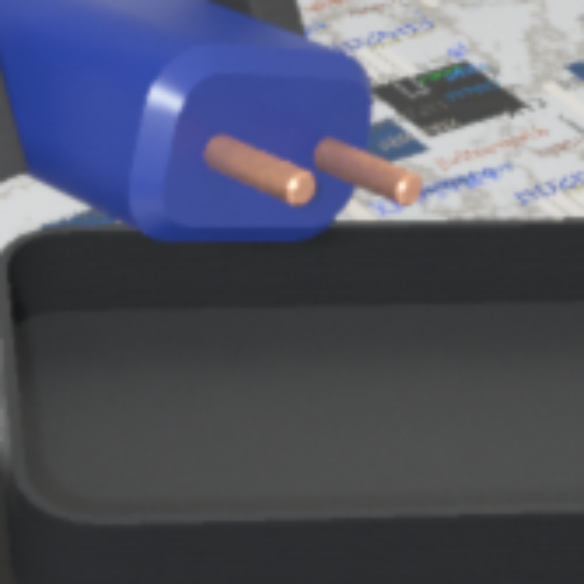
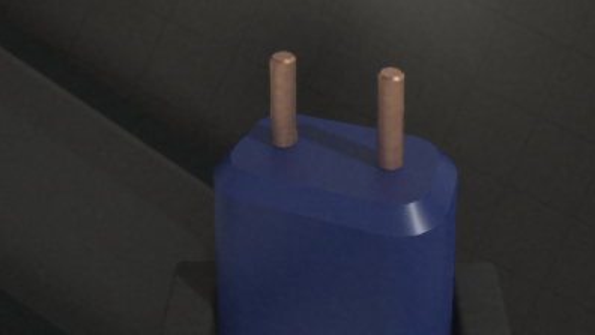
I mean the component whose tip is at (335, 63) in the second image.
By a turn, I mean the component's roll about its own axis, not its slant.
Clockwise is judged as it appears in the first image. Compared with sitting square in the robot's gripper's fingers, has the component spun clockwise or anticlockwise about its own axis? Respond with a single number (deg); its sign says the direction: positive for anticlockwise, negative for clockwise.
-20
